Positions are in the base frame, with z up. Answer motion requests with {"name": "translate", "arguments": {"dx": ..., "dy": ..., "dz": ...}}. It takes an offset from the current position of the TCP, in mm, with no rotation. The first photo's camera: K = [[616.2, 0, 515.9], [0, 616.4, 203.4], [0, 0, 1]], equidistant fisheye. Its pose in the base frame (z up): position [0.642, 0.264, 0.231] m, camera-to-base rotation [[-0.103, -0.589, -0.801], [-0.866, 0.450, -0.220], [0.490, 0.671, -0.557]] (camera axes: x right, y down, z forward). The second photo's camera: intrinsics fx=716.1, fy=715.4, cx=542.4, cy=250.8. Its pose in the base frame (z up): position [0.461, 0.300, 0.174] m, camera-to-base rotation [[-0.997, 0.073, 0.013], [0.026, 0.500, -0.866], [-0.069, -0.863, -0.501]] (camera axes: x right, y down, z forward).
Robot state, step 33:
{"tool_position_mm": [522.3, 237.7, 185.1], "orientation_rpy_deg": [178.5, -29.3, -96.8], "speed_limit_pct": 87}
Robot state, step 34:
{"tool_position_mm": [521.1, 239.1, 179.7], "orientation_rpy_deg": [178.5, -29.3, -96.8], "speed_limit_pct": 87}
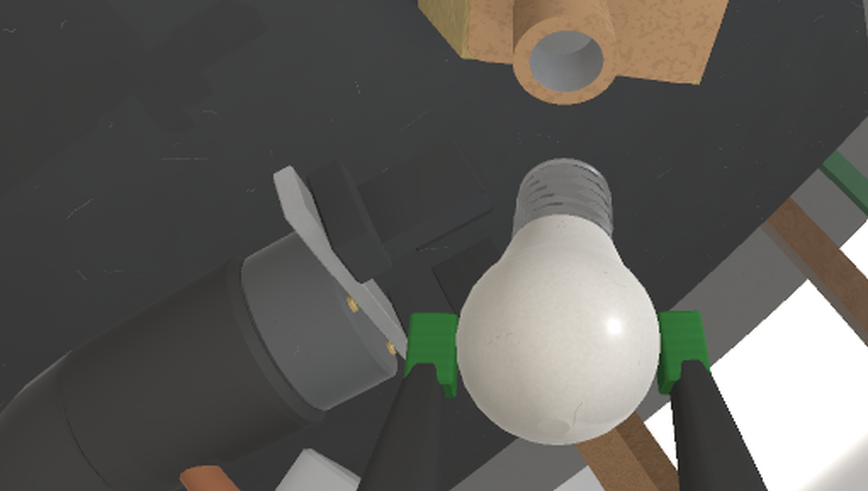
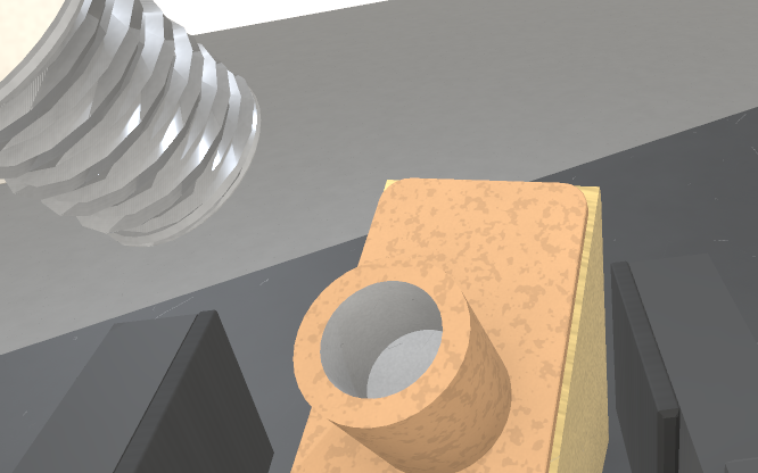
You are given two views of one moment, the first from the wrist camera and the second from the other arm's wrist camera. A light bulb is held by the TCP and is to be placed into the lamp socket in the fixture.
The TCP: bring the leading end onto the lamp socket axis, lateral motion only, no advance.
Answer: {"name": "translate", "arguments": {"dx": -0.7, "dy": -4.0, "dz": 2.3}}
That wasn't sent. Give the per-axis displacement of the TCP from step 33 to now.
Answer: [-1.2, 1.4, -5.4]
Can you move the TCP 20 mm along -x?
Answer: {"name": "translate", "arguments": {"dx": -20.0, "dy": 0.0, "dz": 0.0}}
